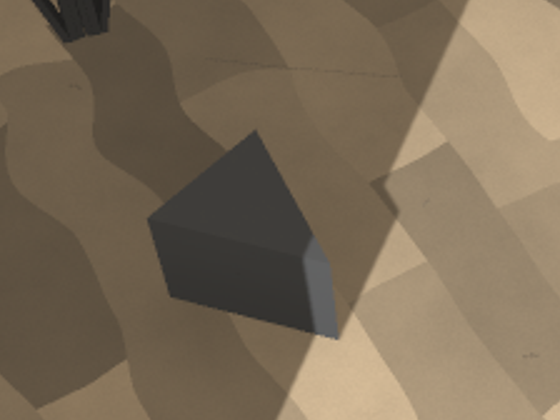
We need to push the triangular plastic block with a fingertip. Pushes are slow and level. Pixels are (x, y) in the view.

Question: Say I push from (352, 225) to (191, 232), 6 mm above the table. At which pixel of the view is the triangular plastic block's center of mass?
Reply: (251, 243)

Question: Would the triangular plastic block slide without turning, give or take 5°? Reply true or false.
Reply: false
